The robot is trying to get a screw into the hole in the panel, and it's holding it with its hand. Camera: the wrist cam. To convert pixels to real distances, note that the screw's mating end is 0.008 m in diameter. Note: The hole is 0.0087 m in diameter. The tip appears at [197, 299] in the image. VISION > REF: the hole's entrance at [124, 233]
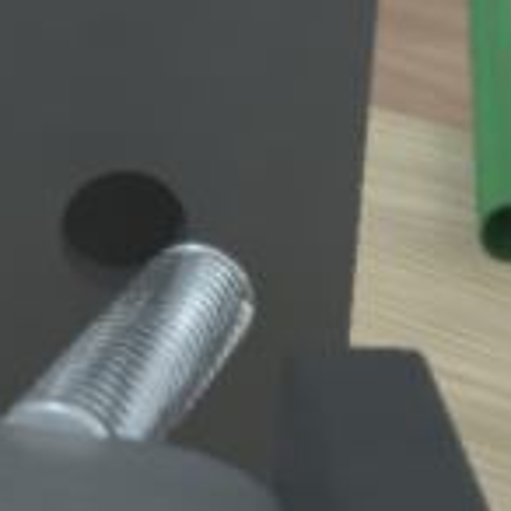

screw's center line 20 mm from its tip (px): [100, 413]
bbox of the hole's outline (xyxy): [60, 171, 188, 293]
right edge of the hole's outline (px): [187, 221]
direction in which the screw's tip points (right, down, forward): [0.36, -0.41, 0.83]
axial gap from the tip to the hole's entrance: 0.007 m
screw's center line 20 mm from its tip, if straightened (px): [221, 416]
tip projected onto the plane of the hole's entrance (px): [190, 264]
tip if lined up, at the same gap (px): [128, 267]

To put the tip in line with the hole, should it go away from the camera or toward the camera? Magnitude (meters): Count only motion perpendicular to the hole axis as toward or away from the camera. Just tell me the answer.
0.003 m toward

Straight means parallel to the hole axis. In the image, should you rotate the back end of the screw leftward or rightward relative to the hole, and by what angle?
Rightward, 20°

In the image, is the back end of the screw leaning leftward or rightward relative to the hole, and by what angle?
Leftward, 20°
